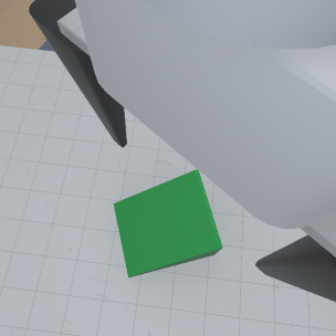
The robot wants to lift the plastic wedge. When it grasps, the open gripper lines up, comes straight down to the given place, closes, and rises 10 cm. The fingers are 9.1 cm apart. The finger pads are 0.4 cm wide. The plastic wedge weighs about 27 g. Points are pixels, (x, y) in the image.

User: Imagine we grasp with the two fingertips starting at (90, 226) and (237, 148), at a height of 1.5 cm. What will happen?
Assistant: It slips out as the fingers close.
